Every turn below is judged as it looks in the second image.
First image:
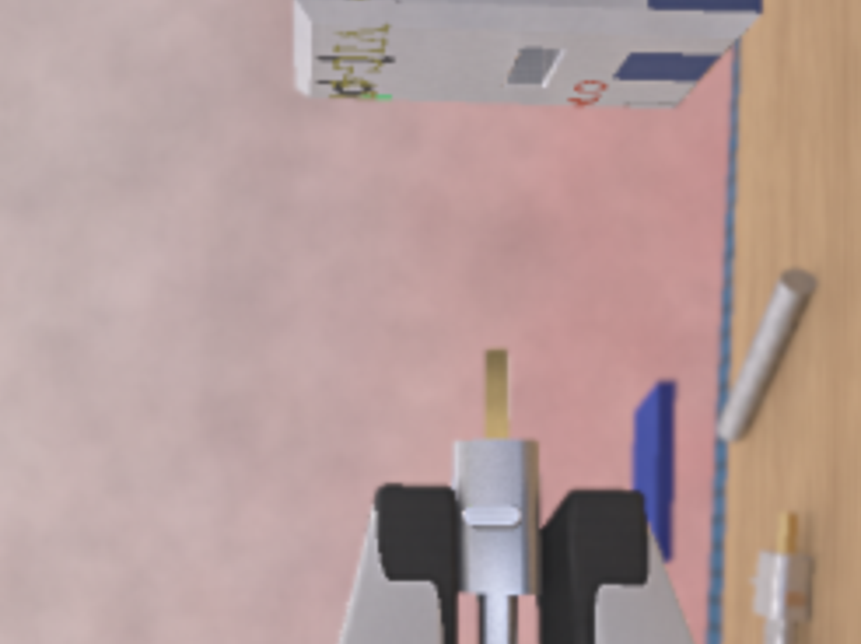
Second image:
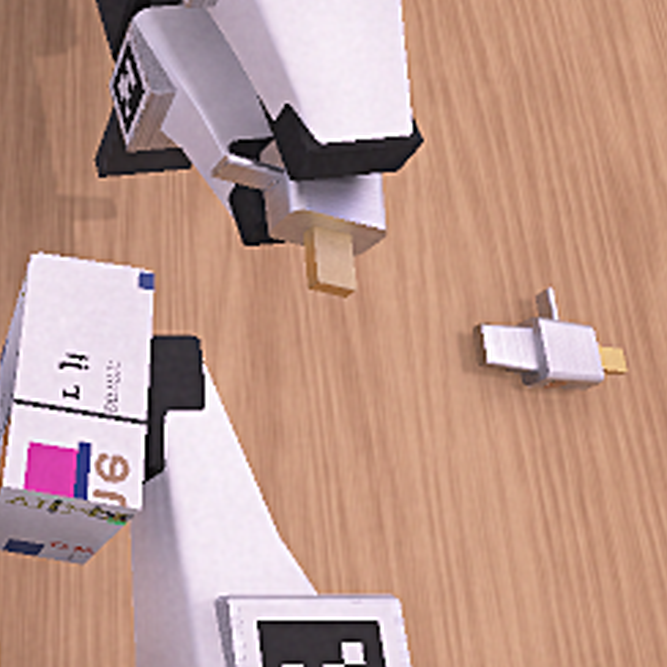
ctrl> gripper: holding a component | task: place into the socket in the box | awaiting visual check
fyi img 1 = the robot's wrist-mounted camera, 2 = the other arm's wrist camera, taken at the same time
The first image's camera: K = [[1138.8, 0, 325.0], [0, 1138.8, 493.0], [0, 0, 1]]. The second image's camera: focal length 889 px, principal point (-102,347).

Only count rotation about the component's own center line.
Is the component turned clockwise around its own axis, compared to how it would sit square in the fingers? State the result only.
Yes
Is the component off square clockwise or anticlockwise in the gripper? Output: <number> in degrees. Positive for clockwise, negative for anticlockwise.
+12
